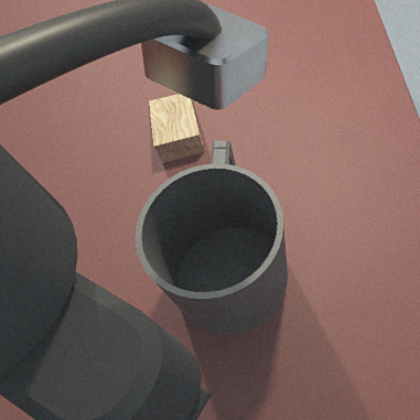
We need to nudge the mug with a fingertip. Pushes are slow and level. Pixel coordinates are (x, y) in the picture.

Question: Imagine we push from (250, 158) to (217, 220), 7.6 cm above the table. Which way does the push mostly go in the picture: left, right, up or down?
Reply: down

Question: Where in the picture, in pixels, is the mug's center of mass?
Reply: (224, 250)

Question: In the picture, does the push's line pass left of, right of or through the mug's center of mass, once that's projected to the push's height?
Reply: Through it

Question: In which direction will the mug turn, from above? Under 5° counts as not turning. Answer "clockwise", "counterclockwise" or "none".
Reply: none
